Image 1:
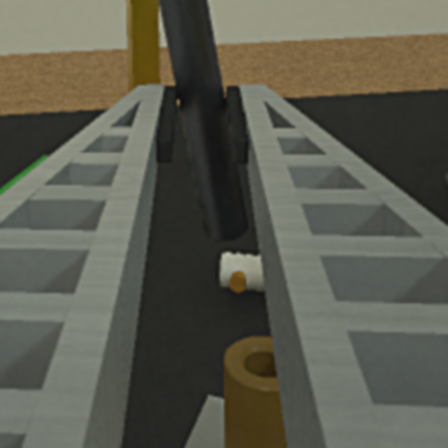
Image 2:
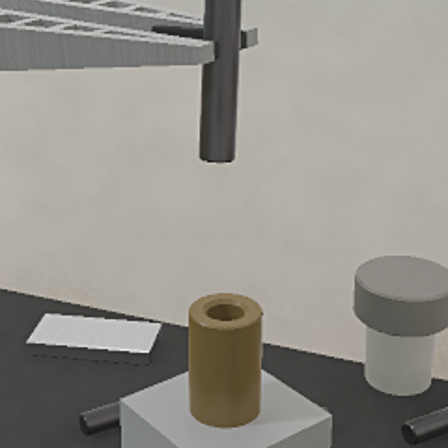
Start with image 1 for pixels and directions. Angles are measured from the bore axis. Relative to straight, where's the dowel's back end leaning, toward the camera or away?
It's leaning toward the camera.

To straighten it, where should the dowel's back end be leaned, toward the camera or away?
It should be leaned away from the camera.

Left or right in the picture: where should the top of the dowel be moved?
Right

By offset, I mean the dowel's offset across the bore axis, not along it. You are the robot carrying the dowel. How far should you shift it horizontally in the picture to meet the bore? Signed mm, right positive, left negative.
+8 mm

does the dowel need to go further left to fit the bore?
no

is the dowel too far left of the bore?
yes

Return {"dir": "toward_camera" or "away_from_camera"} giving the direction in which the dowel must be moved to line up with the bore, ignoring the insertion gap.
{"dir": "away_from_camera"}

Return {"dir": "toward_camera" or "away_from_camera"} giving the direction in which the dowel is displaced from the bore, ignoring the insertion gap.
{"dir": "toward_camera"}

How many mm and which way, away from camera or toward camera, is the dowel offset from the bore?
9 mm toward the camera.
